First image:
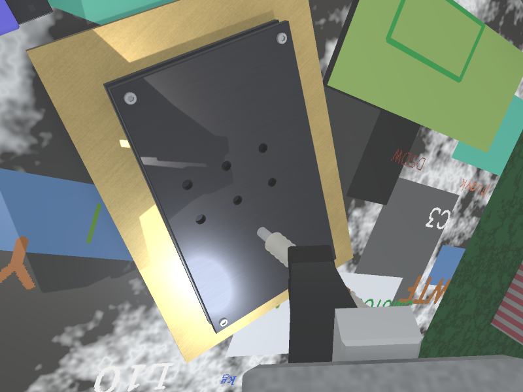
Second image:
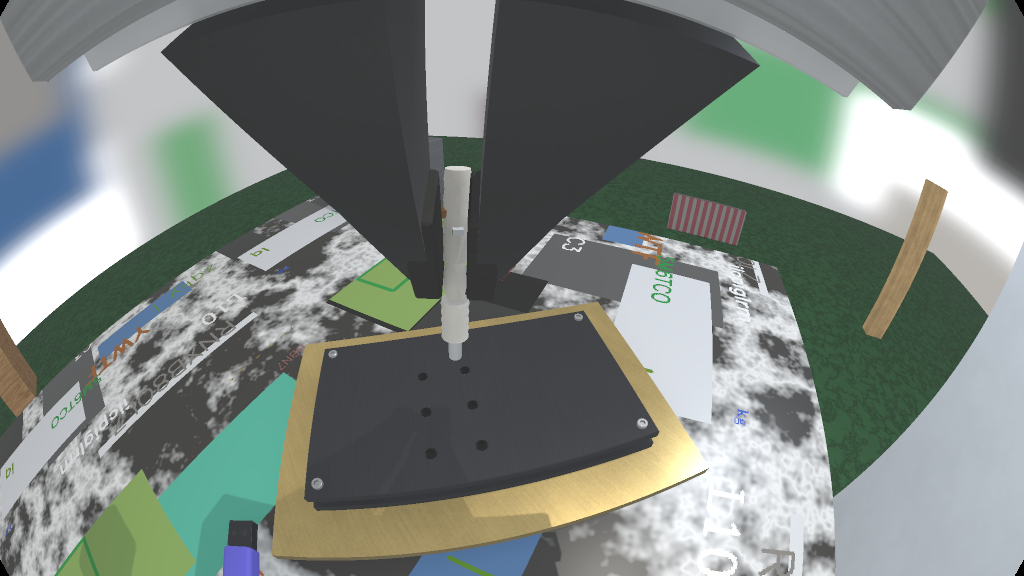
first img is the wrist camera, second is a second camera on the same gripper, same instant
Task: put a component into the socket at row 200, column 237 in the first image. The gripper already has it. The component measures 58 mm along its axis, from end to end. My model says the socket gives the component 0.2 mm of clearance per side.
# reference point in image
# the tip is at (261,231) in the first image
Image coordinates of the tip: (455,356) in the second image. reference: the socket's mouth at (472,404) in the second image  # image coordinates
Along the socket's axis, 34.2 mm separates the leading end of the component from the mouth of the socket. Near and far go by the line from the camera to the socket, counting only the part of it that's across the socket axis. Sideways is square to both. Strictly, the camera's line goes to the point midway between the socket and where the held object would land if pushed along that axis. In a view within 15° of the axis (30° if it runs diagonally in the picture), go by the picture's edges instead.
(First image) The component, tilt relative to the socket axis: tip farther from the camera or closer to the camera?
closer
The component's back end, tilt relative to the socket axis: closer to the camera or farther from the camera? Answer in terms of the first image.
farther
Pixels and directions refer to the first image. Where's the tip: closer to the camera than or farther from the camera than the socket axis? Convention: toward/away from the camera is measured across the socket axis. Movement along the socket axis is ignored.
closer
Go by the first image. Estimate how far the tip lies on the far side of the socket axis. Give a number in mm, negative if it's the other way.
-6
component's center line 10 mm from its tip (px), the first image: (276,243)
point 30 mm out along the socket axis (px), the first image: (270,227)
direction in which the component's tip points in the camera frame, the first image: [-0.58, -0.40, 0.71]
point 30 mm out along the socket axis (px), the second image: (465,351)
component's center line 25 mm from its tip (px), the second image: (455,287)
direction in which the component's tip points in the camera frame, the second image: [-0.08, 0.87, 0.49]
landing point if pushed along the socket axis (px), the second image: (464,418)
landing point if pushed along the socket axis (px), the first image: (224,199)
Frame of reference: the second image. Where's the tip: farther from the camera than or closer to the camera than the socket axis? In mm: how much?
6 mm closer
